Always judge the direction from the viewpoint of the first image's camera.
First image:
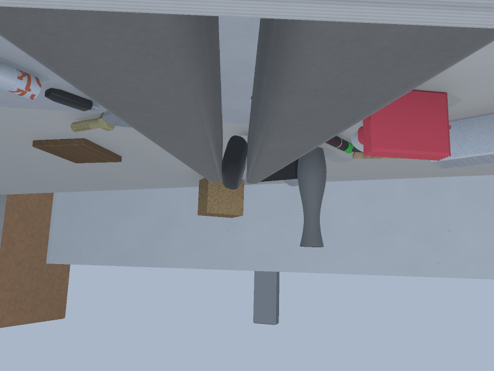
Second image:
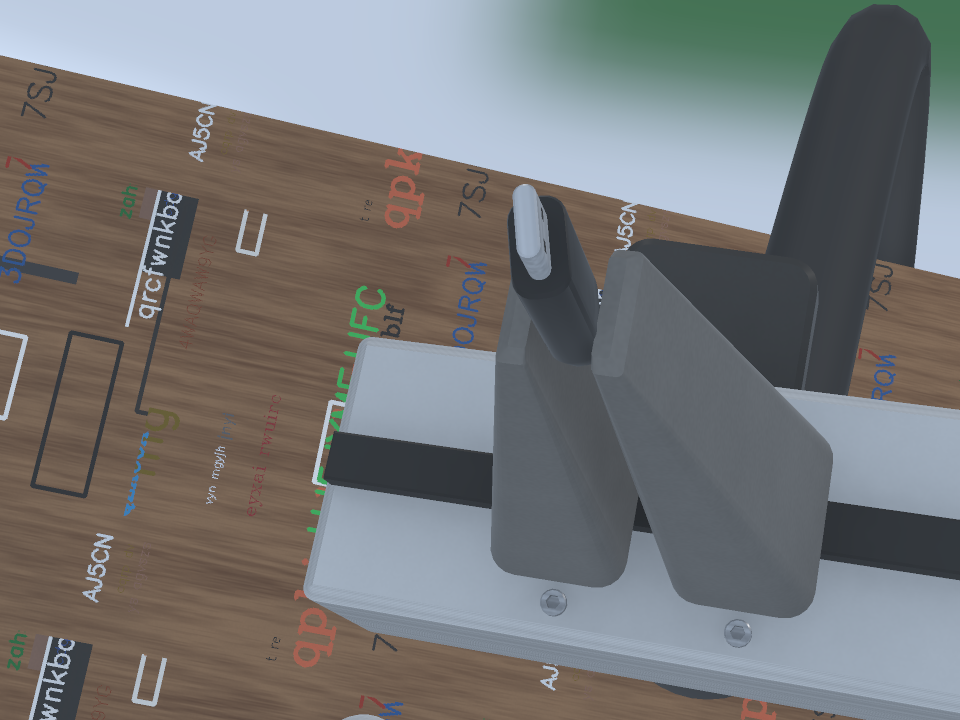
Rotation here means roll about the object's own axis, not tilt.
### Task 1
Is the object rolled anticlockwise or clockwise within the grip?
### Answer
Clockwise
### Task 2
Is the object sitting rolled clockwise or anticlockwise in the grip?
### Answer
Clockwise
